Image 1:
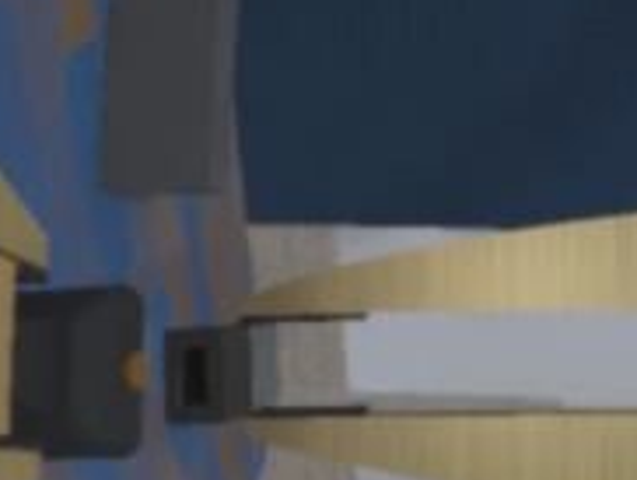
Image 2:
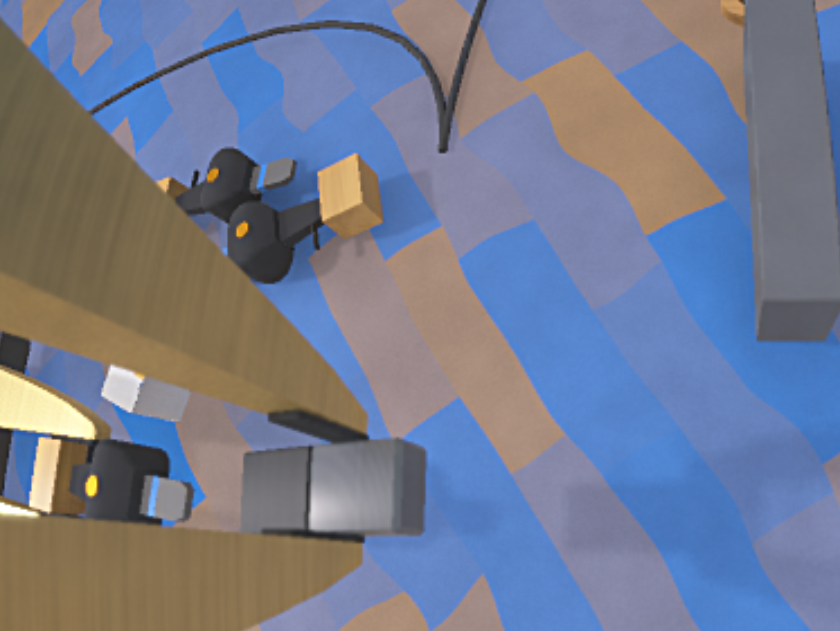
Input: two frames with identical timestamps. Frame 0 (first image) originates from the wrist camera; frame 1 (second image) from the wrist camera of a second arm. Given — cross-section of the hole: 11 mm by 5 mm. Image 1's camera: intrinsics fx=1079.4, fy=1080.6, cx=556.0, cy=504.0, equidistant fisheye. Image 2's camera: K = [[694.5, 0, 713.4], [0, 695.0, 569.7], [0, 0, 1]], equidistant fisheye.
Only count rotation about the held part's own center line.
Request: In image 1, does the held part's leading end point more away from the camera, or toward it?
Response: Away
